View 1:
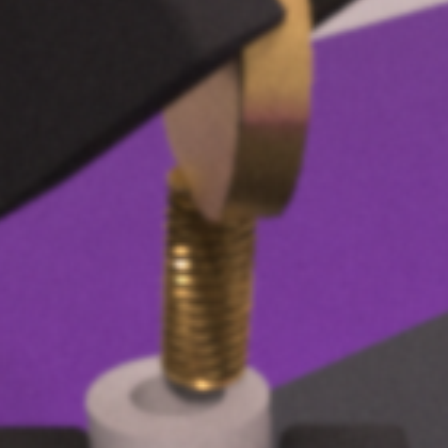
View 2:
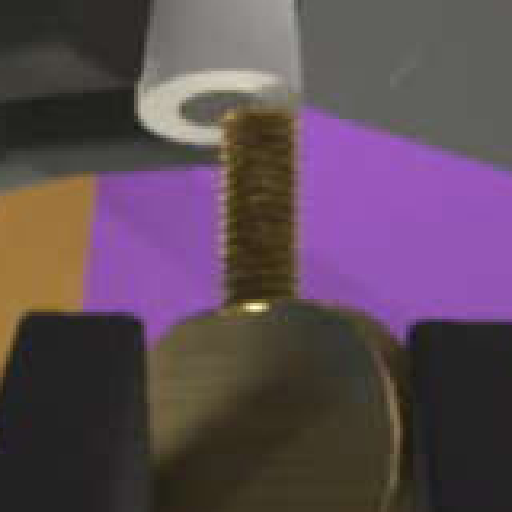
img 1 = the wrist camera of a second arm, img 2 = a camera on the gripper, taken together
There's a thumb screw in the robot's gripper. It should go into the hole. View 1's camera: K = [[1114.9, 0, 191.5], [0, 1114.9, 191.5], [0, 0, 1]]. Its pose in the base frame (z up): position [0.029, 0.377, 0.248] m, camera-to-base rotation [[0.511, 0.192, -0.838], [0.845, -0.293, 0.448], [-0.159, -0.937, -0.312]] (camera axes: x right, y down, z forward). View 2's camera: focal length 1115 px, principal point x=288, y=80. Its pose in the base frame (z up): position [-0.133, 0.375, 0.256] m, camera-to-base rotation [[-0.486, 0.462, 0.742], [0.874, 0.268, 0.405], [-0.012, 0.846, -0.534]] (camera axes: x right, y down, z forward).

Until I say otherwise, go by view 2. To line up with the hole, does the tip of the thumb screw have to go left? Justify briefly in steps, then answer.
Tip at x=260, y=118, hole at x=221, y=109
Gap along the axis ≈ 1.0 mm
Pushed straight in, it lands at x=259, y=108
Its miss has a component of 38.6 px right
Scale that way ≈ 10.39 px/mm
Offset = 38.6 / 10.39 = 3.7 mm
Final answer: Yes

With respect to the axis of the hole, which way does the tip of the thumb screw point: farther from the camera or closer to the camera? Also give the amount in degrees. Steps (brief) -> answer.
If it were straight, the thumb screw would be seen about 65° from end-on
It's seen about 72° from end-on
Its rear end leans 72 - 65 = 7° farther from the camera, so its tip points closer to the camera
Final answer: Closer, 7°

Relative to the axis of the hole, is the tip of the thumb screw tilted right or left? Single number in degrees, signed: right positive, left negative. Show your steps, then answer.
Tip at x=260, y=118
30 mm back along its center line: x=261, y=448
If it were straight, that would be at x=283, y=443
The difference has a component of 22.1 px left
At about 11.7 px/mm, that's 22.1 / 11.7 = 1.9 mm
Its rear end leans asin(1.9 / 30) = 4° that way, so its tip points right
Final answer: +4
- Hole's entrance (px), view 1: x=177, y=393
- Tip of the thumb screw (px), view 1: x=203, y=366
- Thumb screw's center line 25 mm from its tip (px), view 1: x=217, y=100
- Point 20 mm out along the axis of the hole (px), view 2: x=232, y=315
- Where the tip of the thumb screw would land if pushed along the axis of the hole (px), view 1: x=203, y=377
